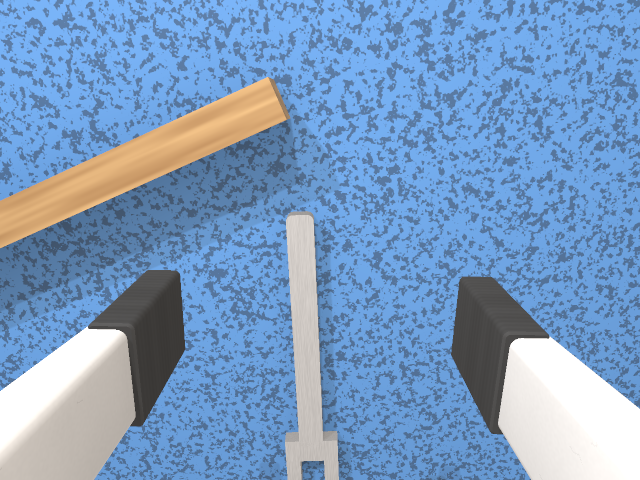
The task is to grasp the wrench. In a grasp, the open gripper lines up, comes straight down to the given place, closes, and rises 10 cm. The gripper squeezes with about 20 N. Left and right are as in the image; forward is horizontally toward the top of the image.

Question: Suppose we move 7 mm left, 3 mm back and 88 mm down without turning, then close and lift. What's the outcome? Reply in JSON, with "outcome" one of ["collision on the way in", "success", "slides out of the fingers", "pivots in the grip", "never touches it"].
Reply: {"outcome": "never touches it"}

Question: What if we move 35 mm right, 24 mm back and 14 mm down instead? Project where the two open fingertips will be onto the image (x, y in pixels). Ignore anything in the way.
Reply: (309, 360) and (545, 365)

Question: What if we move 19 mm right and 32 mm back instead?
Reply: (254, 409) and (508, 414)

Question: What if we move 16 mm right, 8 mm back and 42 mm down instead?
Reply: (259, 284) and (464, 288)

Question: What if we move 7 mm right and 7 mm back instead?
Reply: (208, 334) and (476, 339)
